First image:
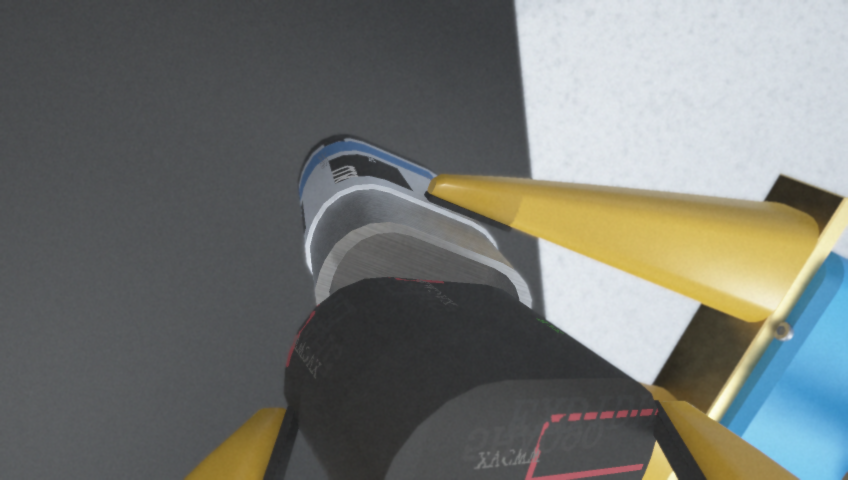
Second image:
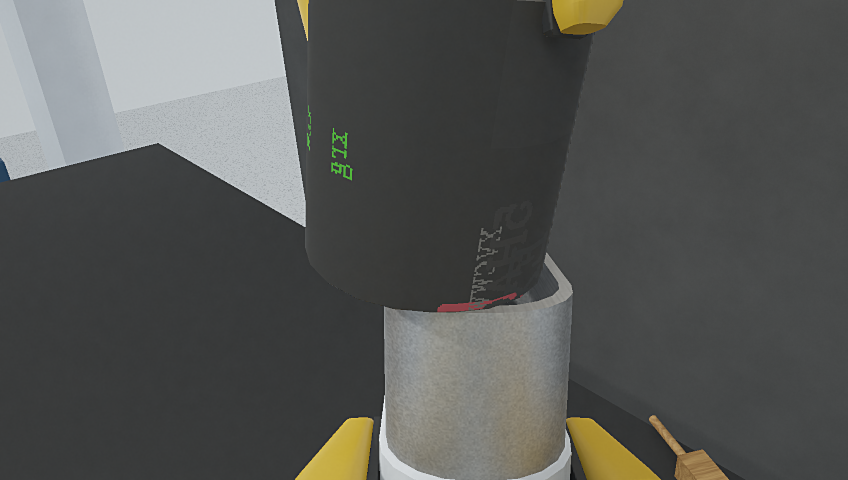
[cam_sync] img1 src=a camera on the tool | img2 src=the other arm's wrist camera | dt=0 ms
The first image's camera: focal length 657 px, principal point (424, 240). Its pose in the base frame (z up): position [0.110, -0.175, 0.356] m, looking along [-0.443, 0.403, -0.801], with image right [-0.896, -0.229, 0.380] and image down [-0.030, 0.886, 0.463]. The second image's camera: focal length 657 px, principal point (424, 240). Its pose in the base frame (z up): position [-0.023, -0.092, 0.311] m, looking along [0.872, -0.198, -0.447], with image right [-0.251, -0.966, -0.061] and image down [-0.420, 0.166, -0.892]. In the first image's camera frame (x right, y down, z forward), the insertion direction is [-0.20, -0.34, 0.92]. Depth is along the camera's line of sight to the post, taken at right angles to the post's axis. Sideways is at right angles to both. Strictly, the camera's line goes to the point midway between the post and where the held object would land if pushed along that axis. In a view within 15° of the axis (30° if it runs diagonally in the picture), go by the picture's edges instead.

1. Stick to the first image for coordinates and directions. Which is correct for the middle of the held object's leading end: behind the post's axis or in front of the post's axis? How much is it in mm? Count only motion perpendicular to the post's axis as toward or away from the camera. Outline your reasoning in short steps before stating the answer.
The first image: leading end at (415, 360), post at (428, 303)
The second image: leading end at (414, 214), post at (471, 265)
Let g be the gap along the axis, d the offset away from the first image's camera, and s the offset to the right in the first image
s ≈ -6.1 mm
In the first image it looks 8.0 mm out along the axis: 0.47 g + 0.88 d + 0.05 s = 8.0
In the second image it looks 7.0 mm out along the axis: 0.97 g - 0.2 d - 0.17 s = 7.0
Solving: g = 7.3 mm, d = 5.5 mm
Answer: 5.5 mm behind
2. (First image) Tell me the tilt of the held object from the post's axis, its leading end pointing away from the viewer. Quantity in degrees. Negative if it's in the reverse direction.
-8
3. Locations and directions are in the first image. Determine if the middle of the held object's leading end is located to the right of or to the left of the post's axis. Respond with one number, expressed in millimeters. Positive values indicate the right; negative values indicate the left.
-6.1
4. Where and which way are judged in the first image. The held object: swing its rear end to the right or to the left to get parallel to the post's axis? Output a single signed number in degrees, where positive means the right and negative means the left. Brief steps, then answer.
Leading end at (415, 360)
30 mm back along its center line: (517, 464)
If it were straight, that would be at (458, 474)
The difference has a component of 58.4 px to the right
At about 7.37 px/mm, that's 58.4 / 7.37 = 7.9 mm
Its rear end leans asin(7.9 / 30) = 15° that way, so its leading end points to the left
Answer: -15
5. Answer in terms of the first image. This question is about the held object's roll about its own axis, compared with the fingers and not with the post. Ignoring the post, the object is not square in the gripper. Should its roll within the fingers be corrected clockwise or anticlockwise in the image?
Anticlockwise
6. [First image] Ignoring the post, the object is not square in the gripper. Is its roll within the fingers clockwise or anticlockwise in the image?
Clockwise
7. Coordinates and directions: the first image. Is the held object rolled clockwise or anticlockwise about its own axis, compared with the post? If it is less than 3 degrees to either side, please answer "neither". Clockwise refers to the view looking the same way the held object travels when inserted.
anticlockwise
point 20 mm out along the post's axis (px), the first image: (455, 358)
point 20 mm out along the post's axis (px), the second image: (474, 124)
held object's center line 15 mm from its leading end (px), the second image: (425, 112)
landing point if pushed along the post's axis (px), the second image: (415, 264)
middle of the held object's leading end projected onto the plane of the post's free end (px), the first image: (407, 340)
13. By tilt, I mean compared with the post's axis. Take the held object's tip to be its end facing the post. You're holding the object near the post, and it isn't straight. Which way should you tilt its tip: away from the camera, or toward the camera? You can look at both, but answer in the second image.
toward
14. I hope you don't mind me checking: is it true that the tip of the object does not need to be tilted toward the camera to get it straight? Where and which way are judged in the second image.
No
